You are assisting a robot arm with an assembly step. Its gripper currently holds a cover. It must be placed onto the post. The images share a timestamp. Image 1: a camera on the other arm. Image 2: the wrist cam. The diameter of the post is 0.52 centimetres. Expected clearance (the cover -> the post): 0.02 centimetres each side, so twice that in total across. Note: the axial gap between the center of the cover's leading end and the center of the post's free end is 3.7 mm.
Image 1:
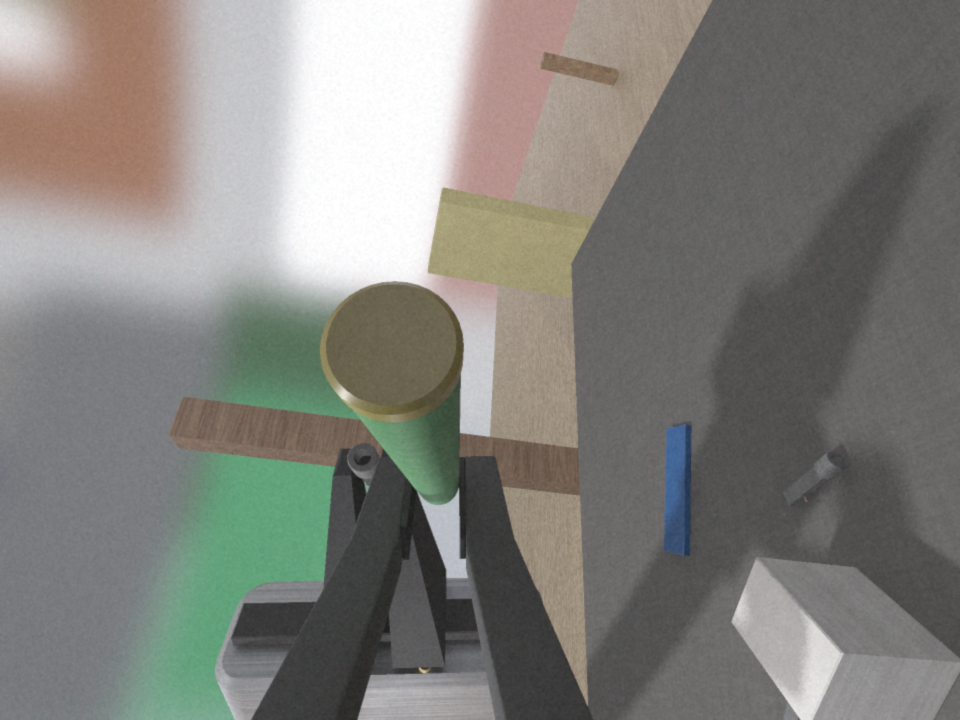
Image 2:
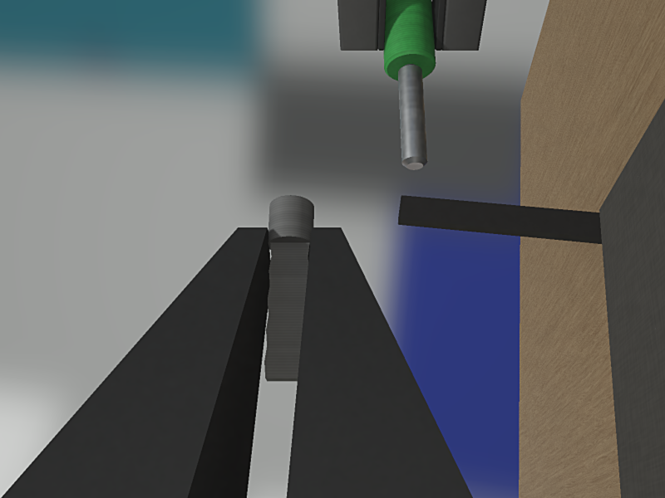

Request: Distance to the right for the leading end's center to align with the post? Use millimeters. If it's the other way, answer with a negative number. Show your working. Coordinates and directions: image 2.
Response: Leading end at (291, 205), post at (414, 166)
Gap along the axis ≈ 3.7 mm
Pushed straight on, it lands at (292, 190)
Its miss has a component of 122.6 px to the left
Scale that way ≈ 4.72 px/mm
Offset = 122.6 / 4.72 = 26.0 mm
=> 26.0
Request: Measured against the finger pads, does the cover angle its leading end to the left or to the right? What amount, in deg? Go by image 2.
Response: 0°
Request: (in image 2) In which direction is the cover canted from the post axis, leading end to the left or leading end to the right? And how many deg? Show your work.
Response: Leading end at (291, 205)
30 mm back along its center line: (287, 338)
If it were straight, that would be at (288, 342)
The difference has a component of 0.3 px to the right
At about 4.97 px/mm, that's 0.3 / 4.97 = 0.1 mm
Its back end leans asin(0.1 / 30) = 0° that way
=> 0°
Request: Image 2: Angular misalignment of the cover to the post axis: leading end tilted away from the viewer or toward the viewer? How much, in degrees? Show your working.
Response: If it were straight, the cover would be seen about 67° from end-on
It's seen about 62° from end-on
Its back end leans 67 - 62 = 5° toward the viewer, so its leading end points away from the viewer
=> 5° away
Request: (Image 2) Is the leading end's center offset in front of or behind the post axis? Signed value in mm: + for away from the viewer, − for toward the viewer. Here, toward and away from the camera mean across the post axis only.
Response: 10.7
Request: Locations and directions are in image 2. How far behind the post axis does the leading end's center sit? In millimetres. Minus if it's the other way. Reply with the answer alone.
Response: 10.7
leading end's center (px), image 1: (362, 457)
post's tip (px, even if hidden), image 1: (441, 492)
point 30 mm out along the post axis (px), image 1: (443, 499)
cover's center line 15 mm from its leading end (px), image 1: (369, 468)
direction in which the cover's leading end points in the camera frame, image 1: [0.04, -0.42, -0.91]
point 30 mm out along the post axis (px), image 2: (422, 312)
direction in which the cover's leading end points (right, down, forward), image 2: [0.00, -0.91, 0.41]
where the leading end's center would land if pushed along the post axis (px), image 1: (360, 455)
